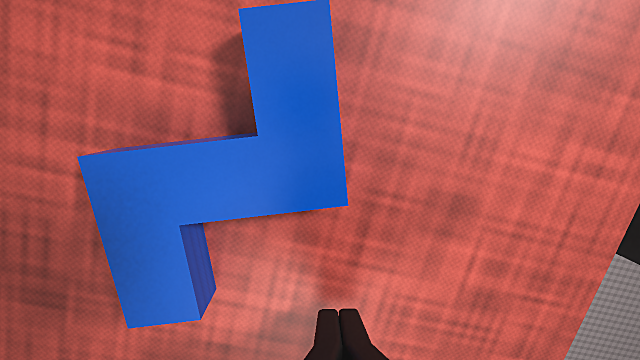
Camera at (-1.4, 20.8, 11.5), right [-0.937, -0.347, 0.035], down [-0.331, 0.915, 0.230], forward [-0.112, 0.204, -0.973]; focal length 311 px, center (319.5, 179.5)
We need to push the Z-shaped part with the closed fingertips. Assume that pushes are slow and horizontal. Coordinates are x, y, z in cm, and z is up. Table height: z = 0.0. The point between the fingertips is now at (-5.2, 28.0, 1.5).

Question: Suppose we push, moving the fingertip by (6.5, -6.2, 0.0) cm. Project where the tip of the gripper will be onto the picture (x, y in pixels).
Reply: (214, 108)

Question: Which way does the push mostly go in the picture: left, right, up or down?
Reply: up

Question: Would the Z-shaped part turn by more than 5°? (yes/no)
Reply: yes
